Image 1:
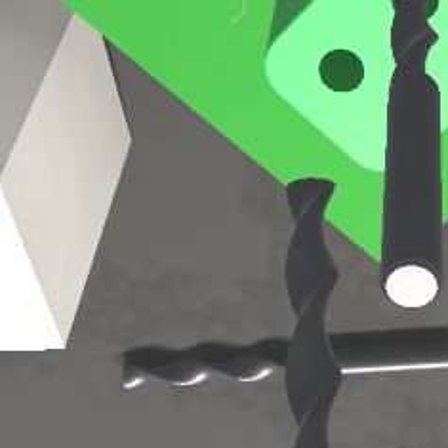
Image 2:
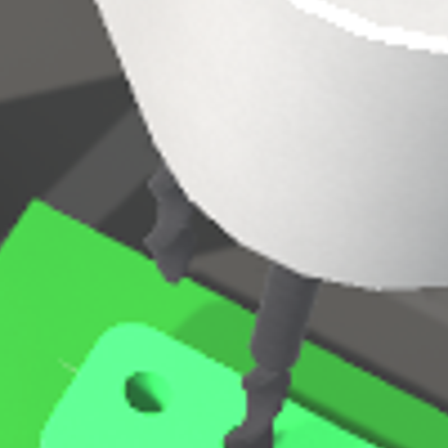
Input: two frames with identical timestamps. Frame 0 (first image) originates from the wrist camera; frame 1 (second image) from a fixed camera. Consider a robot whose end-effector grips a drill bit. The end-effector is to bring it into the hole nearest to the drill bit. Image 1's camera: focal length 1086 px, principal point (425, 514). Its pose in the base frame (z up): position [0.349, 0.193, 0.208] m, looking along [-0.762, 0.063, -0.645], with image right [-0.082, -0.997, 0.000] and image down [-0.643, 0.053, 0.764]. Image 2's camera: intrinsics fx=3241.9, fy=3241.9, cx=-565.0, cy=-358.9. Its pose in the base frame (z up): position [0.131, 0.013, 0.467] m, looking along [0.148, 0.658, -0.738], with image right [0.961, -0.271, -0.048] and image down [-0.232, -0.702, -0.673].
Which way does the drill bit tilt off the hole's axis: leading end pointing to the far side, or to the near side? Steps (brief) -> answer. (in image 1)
If it were straight, the drill bit would be seen about 33° from end-on
It's seen about 39° from end-on
Its rear end leans 39 - 33 = 6° to the far side, so its leading end points to the near side
=> Near side
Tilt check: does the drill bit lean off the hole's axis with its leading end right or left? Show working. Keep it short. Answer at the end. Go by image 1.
Leading end at (310, 186)
30 mm back along its center line: (313, 361)
If it were straight, that would be at (292, 340)
The difference has a component of 23.4 px right
At about 8.95 px/mm, that's 23.4 / 8.95 = 2.6 mm
Its rear end leans asin(2.6 / 30) = 5° that way, so its leading end points left
=> Left
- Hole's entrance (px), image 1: (341, 71)
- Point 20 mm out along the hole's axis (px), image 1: (334, 145)
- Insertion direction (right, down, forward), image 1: [0.00, -0.76, 0.65]
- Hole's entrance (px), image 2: (147, 392)
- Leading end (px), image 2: (167, 263)
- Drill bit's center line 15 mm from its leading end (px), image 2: (171, 212)
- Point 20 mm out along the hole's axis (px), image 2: (164, 318)
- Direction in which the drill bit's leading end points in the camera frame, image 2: [0.15, 0.60, 0.79]
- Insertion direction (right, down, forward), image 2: [0.05, 0.67, 0.74]
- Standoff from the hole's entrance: 30.0 mm
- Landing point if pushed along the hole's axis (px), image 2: (142, 377)
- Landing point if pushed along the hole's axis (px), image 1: (324, 70)
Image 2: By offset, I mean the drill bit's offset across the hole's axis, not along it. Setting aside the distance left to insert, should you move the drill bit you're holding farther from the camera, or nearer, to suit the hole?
Nearer
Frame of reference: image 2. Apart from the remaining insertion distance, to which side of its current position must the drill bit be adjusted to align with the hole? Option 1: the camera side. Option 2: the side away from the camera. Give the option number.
1
